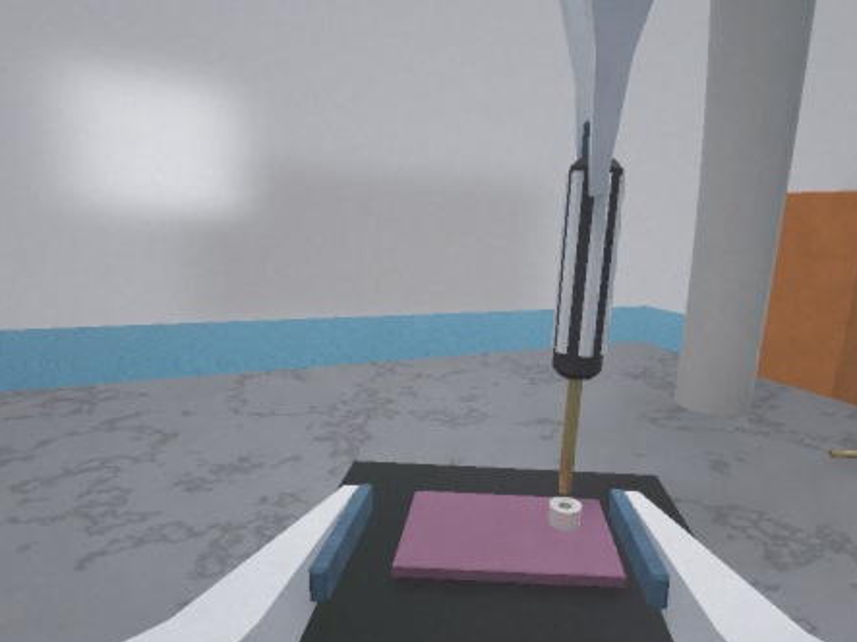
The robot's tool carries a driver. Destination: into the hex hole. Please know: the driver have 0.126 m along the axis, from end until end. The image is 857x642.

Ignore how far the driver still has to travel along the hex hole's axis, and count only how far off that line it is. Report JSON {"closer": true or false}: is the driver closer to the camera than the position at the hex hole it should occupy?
{"closer": false}
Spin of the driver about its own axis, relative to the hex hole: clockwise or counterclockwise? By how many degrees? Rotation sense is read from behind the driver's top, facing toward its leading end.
Unclear from this view: somewhere between 43° clockwise and 21° counterclockwise. A closer look or another angle would help.
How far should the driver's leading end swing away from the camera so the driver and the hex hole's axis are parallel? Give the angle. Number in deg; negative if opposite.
0
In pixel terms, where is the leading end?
(564, 491)
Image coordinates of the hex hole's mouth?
(565, 504)
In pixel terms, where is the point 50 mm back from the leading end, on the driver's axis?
(576, 371)
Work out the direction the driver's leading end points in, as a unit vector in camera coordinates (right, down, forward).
[-0.06, 0.97, 0.25]
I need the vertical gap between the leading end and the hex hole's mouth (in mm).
3.3 mm
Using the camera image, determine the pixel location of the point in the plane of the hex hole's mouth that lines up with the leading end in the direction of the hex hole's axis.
(563, 498)
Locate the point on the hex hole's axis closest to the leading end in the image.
(566, 497)
